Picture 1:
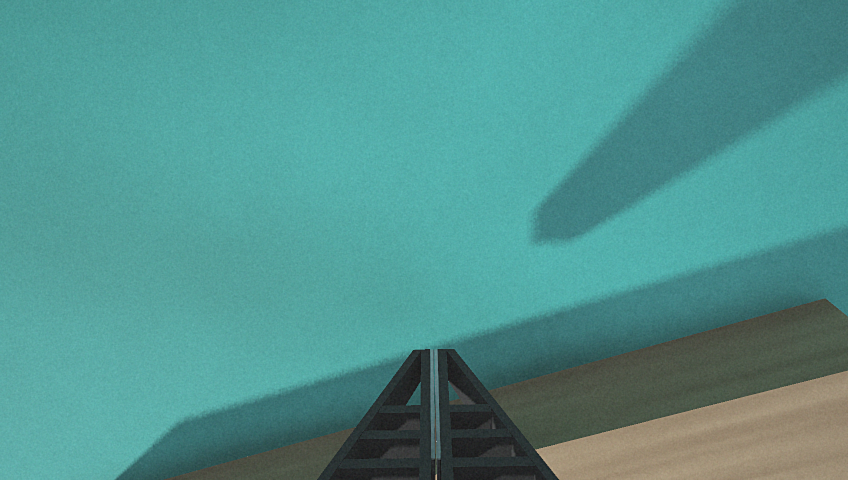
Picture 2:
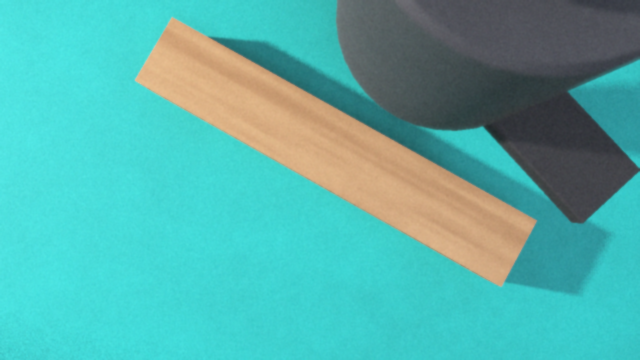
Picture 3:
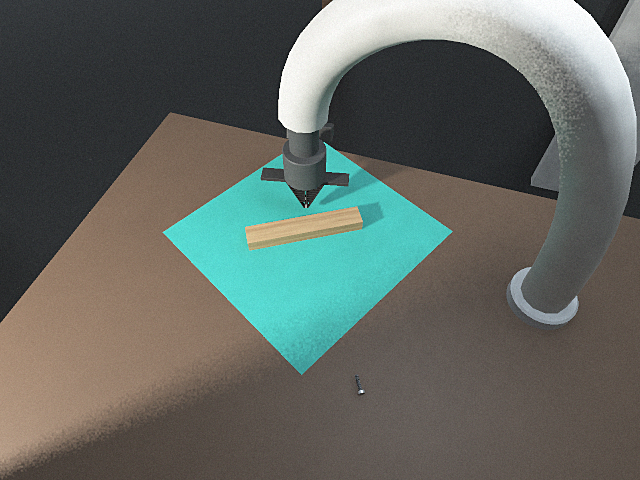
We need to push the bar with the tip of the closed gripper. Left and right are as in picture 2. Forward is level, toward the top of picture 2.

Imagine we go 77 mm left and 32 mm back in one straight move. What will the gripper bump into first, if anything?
The bar
